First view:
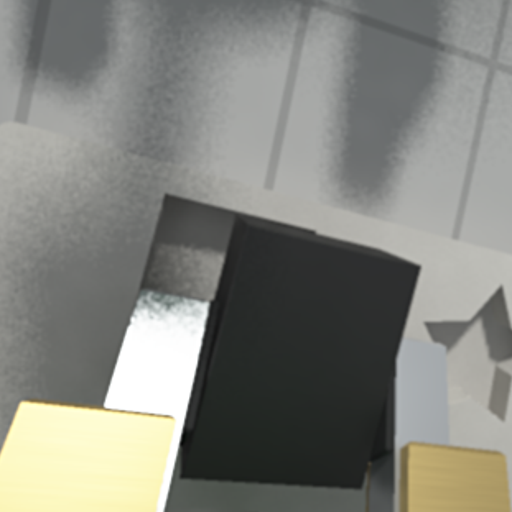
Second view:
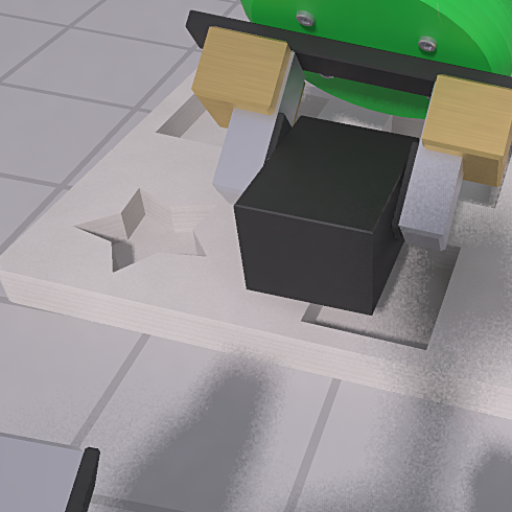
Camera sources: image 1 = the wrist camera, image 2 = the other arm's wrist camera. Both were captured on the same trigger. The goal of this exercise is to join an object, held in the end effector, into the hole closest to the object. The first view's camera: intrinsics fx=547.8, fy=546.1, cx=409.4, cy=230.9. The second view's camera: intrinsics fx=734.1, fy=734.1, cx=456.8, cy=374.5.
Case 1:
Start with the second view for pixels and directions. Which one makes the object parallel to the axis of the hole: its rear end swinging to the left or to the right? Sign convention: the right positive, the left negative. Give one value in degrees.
1
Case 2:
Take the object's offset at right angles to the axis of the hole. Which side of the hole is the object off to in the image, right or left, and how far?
Left, 15.1 mm
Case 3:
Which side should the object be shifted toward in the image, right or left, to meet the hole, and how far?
Right, 15.1 mm
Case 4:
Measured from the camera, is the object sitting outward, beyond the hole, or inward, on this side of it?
Outward
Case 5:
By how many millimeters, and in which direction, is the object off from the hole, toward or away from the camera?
4.2 mm away from the camera
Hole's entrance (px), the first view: [218, 309]
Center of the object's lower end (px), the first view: [285, 328]
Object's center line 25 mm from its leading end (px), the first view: [305, 361]
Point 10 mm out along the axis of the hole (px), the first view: [219, 319]
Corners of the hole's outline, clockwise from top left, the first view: [164, 193], [316, 230], [267, 415], [110, 396]
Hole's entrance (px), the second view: [386, 281]
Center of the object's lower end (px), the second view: [336, 251]
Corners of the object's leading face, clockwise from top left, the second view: [306, 196], [414, 217], [372, 316], [246, 290]
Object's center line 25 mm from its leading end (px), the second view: [333, 178]
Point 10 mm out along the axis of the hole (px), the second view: [387, 255]
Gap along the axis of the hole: 7.2 mm
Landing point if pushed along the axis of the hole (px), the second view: [336, 270]
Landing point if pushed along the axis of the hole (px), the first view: [282, 321]
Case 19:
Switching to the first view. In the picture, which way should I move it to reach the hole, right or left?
left
